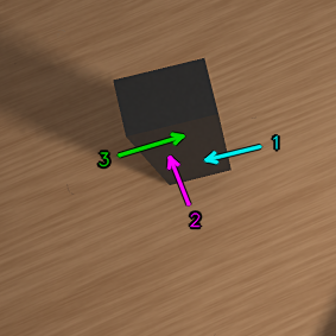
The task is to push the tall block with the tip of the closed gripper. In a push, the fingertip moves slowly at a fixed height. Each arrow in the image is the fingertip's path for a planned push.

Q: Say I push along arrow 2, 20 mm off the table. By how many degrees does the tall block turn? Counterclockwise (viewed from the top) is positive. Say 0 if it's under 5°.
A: -30
